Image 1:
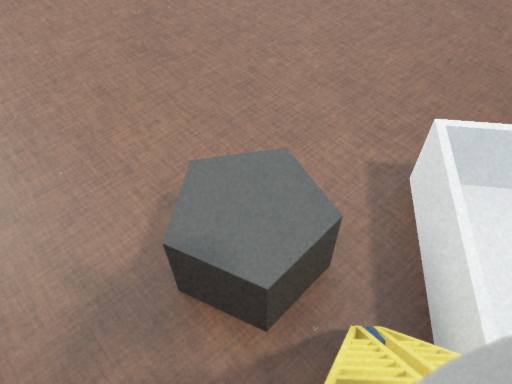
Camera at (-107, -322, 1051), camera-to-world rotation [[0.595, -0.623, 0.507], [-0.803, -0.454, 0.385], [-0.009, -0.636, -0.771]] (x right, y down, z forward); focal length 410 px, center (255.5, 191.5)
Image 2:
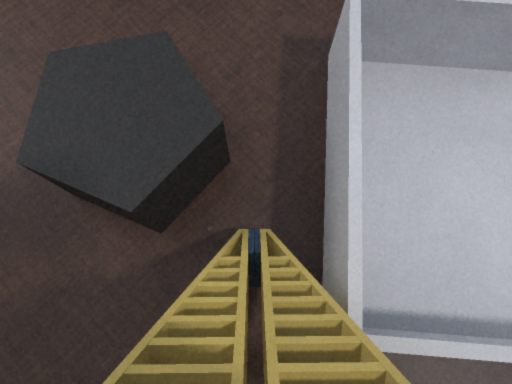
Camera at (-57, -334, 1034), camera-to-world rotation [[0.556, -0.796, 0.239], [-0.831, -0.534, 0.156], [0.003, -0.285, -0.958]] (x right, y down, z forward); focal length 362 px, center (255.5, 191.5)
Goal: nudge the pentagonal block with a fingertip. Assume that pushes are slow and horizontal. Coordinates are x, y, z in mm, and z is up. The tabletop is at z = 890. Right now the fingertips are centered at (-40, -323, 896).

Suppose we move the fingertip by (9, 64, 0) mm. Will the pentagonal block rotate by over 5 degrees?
No

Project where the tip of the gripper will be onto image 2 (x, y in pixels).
(139, 142)

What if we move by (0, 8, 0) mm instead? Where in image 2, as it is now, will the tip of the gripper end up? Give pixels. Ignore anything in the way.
(236, 234)
